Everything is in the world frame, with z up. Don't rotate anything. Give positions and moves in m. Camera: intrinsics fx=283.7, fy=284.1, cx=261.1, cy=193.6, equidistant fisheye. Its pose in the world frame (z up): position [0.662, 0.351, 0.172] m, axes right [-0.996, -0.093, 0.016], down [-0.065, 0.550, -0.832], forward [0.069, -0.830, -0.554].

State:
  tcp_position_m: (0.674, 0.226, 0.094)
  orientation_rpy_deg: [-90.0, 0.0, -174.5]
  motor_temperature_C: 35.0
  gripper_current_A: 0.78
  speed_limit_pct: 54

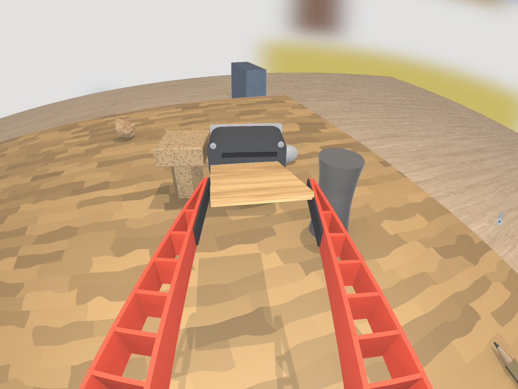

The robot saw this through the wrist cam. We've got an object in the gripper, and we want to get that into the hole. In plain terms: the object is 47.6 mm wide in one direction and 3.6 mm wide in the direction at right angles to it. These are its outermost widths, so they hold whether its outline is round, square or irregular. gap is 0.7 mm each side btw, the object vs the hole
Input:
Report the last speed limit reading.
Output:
54%
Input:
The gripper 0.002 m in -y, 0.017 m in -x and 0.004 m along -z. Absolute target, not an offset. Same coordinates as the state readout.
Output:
(0.657, 0.224, 0.090)
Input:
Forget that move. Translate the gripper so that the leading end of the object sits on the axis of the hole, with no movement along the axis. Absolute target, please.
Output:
(0.669, 0.225, 0.078)
